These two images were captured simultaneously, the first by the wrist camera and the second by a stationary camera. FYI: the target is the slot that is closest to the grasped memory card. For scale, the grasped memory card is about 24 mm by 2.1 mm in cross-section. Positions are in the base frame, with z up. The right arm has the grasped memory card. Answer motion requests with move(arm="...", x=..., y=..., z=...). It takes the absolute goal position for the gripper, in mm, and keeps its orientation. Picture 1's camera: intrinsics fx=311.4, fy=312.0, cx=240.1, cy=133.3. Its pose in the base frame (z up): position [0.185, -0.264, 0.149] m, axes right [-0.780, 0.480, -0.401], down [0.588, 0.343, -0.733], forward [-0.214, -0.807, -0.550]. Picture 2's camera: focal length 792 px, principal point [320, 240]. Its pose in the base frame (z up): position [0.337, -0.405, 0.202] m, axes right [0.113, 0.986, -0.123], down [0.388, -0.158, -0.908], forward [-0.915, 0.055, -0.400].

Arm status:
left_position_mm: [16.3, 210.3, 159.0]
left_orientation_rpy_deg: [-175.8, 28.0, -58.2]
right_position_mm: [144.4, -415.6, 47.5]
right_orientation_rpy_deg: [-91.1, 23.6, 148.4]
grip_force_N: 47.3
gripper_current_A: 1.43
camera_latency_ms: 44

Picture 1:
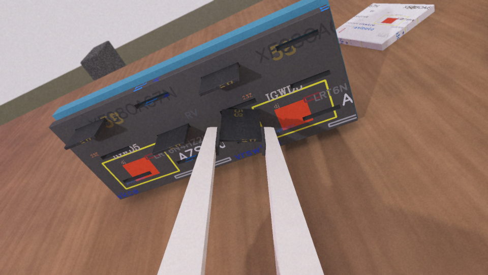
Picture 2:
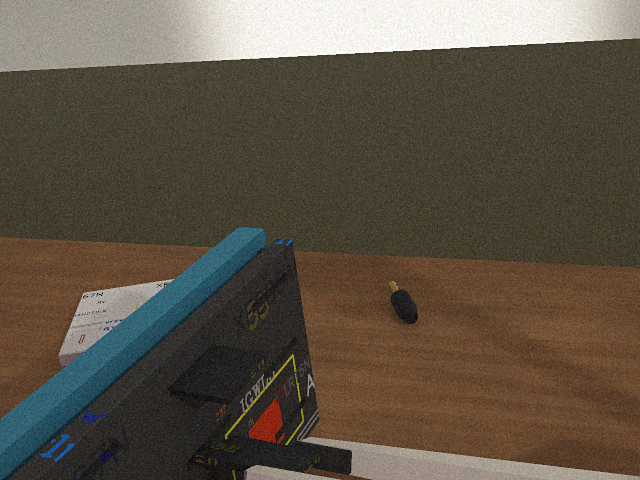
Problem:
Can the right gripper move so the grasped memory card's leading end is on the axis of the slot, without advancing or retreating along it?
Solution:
move(arm="right", x=144.9, y=-415.9, z=50.0)
